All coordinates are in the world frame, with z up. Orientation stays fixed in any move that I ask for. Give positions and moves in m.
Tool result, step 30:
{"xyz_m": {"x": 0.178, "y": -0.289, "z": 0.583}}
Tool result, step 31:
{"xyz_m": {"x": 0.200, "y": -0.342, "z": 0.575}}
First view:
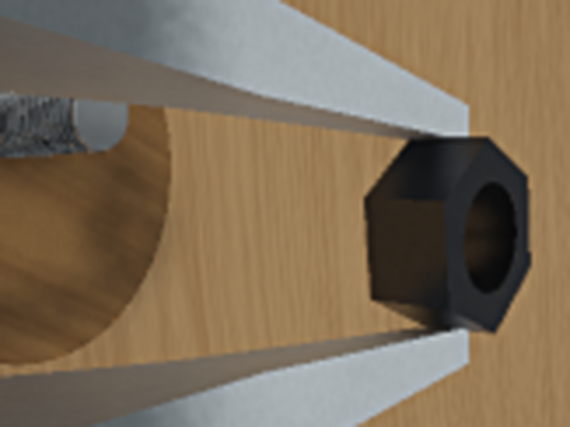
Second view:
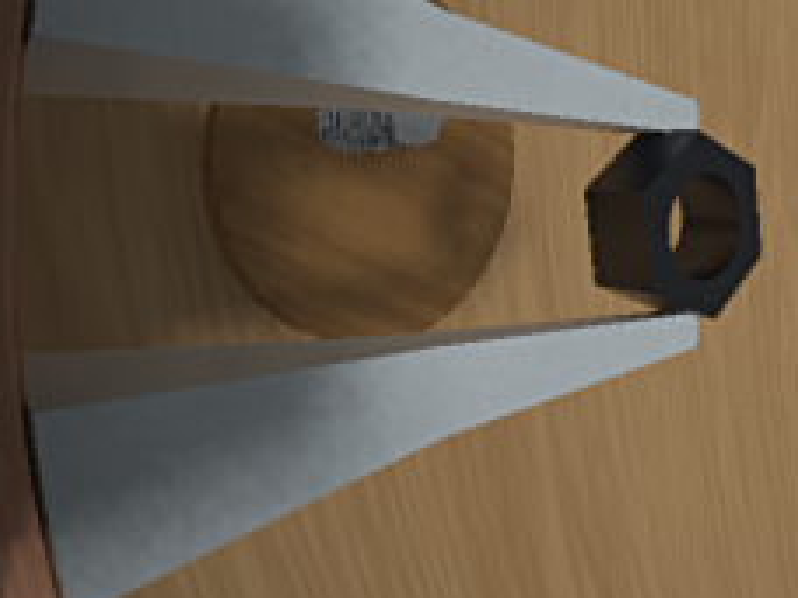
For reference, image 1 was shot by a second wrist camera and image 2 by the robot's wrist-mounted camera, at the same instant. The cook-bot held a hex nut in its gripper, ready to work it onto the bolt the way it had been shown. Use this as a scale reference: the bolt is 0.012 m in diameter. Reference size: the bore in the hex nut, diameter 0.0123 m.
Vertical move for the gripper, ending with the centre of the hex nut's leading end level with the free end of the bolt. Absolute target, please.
{"x": 0.200, "y": -0.342, "z": 0.514}
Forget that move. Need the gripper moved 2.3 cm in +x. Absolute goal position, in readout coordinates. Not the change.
{"x": 0.223, "y": -0.342, "z": 0.575}
